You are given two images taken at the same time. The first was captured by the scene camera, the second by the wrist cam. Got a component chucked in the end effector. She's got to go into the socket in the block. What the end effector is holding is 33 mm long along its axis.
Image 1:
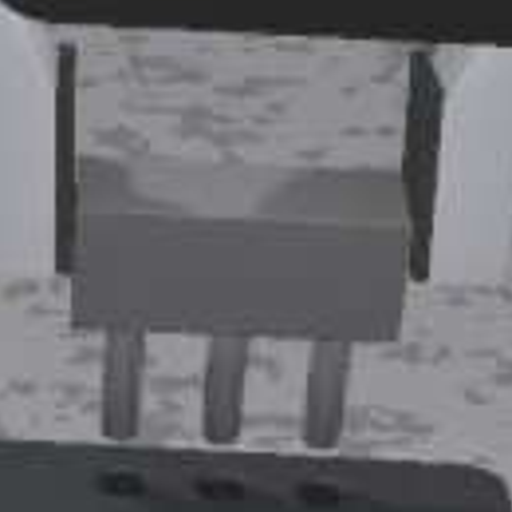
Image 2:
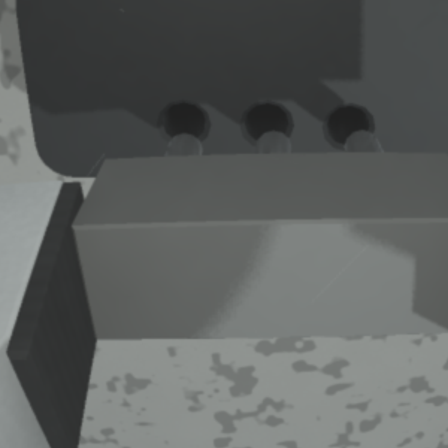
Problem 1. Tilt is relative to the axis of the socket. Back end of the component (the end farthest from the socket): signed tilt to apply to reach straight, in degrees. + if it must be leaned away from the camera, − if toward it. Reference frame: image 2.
5°
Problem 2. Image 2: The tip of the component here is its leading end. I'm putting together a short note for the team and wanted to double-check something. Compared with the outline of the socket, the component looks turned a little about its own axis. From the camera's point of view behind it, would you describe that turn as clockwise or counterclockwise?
Counterclockwise
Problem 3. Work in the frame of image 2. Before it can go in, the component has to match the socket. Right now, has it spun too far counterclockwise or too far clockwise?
counterclockwise
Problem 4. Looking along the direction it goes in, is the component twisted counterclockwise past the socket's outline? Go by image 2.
Yes.
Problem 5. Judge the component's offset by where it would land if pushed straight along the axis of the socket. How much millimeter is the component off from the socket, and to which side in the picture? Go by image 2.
0.7 mm to the right
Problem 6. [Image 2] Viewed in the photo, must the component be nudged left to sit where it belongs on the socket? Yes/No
Yes
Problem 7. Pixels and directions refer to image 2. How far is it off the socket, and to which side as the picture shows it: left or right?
0.7 mm to the right
